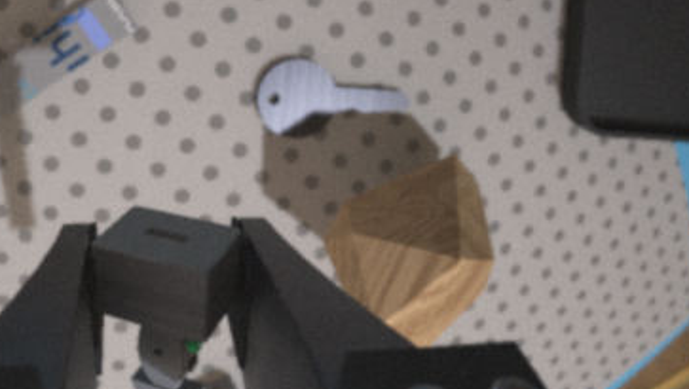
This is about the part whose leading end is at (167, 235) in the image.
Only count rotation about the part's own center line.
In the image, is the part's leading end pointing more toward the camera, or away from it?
toward
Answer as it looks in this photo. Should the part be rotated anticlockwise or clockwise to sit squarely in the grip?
anticlockwise
